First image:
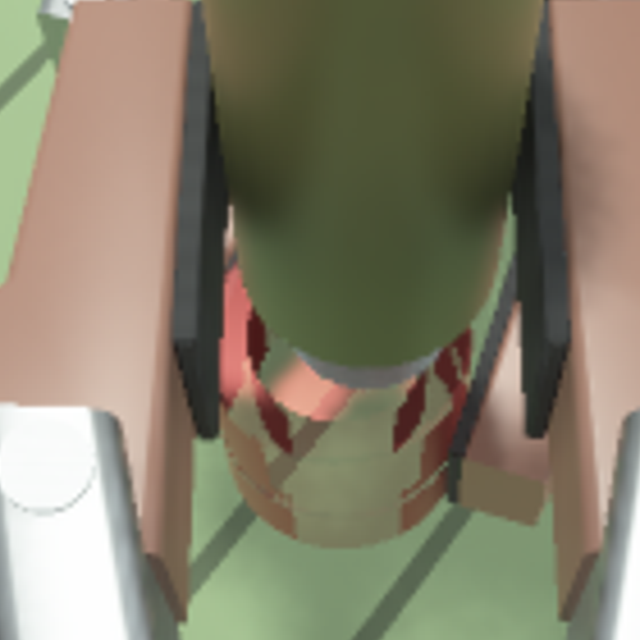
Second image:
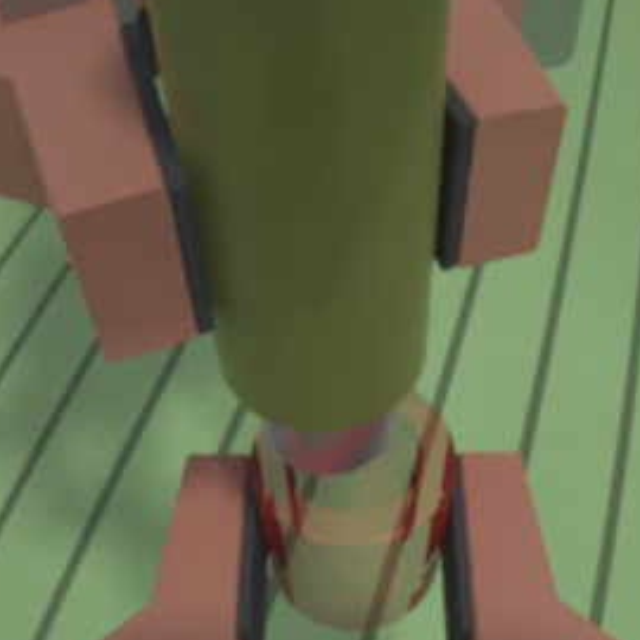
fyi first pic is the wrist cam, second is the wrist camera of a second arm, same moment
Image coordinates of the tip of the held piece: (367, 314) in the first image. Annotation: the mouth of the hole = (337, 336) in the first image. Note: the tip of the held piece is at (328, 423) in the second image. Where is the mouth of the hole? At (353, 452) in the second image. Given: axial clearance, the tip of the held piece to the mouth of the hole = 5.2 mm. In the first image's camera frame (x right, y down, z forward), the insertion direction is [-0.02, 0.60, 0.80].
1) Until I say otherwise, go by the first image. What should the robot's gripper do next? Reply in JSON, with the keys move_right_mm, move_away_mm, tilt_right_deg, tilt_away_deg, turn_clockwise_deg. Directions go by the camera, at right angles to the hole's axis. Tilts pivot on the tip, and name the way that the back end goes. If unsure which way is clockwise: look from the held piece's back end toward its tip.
{"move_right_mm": -2.2, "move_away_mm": 0.7, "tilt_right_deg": -1, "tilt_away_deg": 1, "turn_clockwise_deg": 0}
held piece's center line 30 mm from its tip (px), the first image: (370, 101)
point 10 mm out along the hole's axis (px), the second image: (352, 390)
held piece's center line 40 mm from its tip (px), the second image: (302, 34)
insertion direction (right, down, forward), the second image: [-0.02, 0.54, 0.84]
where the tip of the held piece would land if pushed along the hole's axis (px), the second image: (329, 453)
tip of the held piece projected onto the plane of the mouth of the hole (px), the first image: (367, 343)
